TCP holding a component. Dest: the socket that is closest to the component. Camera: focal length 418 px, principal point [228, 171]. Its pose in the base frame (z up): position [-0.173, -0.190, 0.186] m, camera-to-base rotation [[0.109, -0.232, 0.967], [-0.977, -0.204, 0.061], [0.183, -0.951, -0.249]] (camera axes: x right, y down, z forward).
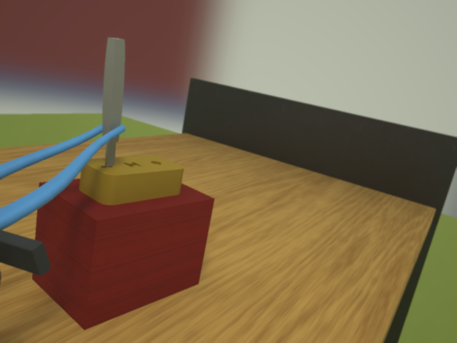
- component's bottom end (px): [109, 165]
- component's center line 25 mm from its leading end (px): [111, 131]
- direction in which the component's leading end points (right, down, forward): [-0.14, 0.94, 0.32]
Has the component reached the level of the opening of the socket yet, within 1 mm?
yes
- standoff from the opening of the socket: 0 mm
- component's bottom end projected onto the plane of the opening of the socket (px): [109, 166]
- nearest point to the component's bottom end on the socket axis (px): [106, 165]
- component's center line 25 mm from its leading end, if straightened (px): [113, 131]
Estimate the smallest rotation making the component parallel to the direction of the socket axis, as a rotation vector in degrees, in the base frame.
[2, 4, 0]
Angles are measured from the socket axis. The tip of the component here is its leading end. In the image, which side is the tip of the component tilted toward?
Right
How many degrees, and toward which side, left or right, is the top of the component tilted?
3 degrees, left
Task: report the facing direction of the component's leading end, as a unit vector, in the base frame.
[0.08, -0.03, -1.00]
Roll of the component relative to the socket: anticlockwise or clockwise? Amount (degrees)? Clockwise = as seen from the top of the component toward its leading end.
Hard to tell from this view: somewhere between 9° clockwise and 31° anticlockwise. I'd look again from closer, or from another side.
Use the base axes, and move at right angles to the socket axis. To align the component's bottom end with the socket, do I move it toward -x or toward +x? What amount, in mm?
1 mm -x
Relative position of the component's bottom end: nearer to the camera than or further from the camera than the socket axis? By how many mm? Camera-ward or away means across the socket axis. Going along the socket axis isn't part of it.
Can't tell exactly from this view: probably between 9 mm nearer and 2 mm further. A closer look or another angle would help.
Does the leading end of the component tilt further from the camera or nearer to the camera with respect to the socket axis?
further
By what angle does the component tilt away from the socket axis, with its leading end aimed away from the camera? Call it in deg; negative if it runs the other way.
3
